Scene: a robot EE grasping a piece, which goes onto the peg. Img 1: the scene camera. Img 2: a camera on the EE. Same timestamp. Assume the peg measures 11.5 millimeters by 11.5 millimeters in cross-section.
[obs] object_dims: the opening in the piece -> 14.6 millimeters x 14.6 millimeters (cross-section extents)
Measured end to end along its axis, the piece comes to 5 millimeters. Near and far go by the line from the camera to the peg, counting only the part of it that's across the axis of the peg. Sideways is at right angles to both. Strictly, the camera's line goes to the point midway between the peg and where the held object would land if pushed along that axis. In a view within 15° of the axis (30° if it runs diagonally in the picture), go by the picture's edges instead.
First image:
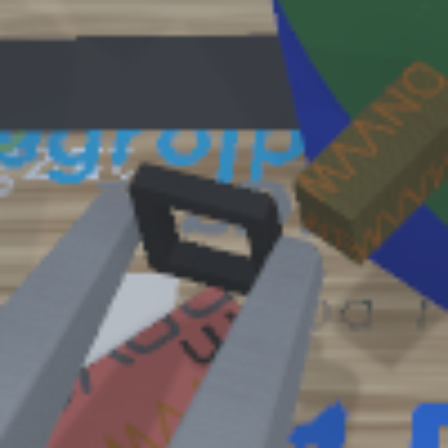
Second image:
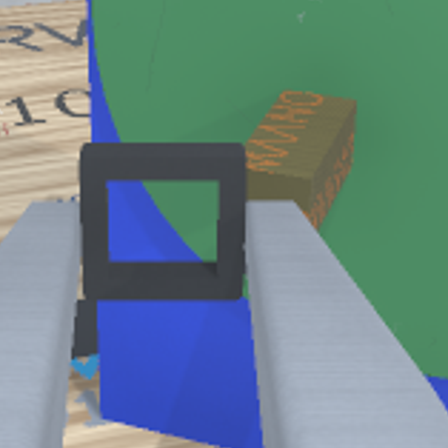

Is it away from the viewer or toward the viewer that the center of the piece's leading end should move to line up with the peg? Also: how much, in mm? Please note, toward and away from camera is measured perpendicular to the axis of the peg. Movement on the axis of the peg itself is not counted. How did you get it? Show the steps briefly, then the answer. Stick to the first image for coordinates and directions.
The first image: leading end at (217, 221), peg at (326, 223)
The second image: leading end at (163, 214), peg at (268, 209)
Let g be the gap along the axis, d the offset away from the first image's camera, and s the offset downward in the first image
s ≈ -11.3 mm
In the first image it looks 11.0 mm out along the axis: 0.93 g + 0.36 d = 11.0
In the second image it looks 7.9 mm out along the axis: 0.54 g + 0.84 d + 0.08 s = 7.9
Solving: g = 10.3 mm, d = 3.8 mm
So: 3.8 mm toward

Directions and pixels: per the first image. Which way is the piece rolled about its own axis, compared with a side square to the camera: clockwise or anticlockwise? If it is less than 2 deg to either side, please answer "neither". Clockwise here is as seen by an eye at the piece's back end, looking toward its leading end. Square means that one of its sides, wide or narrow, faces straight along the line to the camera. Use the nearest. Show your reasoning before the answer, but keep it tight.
Across its leading end, its midline runs from (150, 203) to (285, 238)
Square to the camera, that would run from (151, 188) to (283, 254)
So it's rolled about 23° anticlockwise
So: anticlockwise

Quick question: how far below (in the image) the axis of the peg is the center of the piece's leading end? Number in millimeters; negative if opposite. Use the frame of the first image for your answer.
-11.3

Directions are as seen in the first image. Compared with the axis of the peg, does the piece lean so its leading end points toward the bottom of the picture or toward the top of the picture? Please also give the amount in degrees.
17 deg up

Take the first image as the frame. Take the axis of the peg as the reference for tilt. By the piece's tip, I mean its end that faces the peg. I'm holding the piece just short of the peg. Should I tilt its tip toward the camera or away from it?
Toward the camera.

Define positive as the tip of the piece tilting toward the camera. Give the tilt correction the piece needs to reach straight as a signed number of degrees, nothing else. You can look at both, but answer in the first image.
12
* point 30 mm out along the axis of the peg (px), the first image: (184, 364)
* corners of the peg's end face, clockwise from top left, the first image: (292, 180), (350, 220), (360, 266), (302, 226)
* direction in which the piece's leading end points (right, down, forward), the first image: [0.37, -0.71, 0.60]
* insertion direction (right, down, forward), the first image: [0.67, -0.61, 0.43]
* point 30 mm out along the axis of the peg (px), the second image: (197, 325)
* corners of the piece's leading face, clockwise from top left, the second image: (80, 141), (245, 141), (240, 282), (85, 282)
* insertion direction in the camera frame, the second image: [0.35, -0.45, 0.82]
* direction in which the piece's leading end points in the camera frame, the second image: [0.00, -0.46, 0.89]
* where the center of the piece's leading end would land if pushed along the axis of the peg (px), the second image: (188, 180)
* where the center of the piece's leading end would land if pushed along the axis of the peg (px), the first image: (265, 174)

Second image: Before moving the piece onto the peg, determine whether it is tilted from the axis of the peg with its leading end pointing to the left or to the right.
left

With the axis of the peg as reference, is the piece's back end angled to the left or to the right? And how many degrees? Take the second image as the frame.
17 deg right
